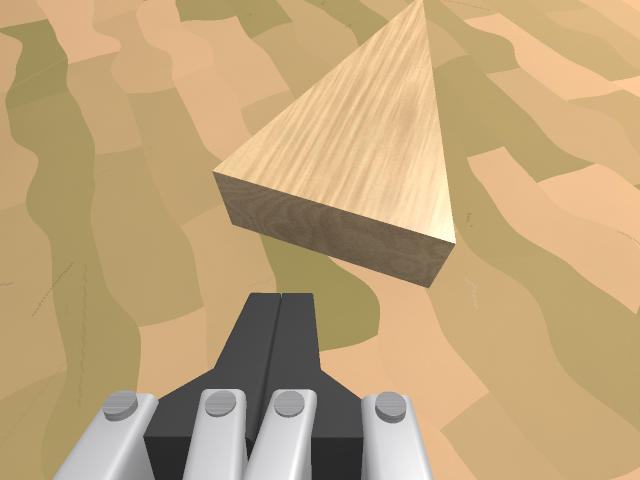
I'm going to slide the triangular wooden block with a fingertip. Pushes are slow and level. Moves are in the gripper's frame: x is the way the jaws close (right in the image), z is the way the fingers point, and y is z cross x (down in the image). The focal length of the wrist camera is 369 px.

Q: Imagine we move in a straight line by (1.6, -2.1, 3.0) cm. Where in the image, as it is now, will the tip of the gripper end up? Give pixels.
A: (342, 206)

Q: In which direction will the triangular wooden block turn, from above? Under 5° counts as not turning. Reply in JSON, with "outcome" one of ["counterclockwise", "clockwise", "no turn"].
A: {"outcome": "no turn"}

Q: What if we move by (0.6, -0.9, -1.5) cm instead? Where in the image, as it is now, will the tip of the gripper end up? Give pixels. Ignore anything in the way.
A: (305, 333)

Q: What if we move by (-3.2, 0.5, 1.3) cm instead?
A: (177, 312)

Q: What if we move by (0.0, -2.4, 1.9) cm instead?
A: (286, 208)
